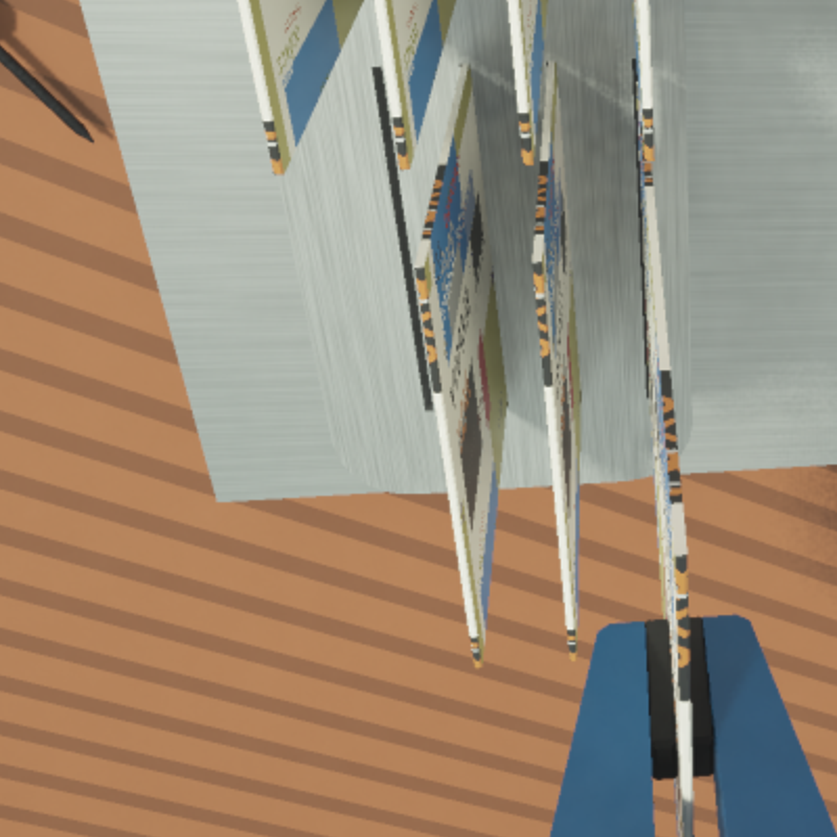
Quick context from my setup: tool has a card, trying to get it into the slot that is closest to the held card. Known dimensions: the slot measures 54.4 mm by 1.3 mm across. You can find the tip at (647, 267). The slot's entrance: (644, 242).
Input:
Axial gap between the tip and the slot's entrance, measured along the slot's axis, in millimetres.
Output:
7.2 mm

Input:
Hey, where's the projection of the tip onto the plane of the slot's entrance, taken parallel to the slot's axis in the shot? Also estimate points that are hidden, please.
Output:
(645, 242)

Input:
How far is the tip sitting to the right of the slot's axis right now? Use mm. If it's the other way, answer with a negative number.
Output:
0.2

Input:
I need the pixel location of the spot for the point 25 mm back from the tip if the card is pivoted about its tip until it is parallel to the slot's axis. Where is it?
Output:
(655, 372)

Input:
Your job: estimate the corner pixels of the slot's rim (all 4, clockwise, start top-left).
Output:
(632, 66), (642, 66), (654, 392), (646, 393)
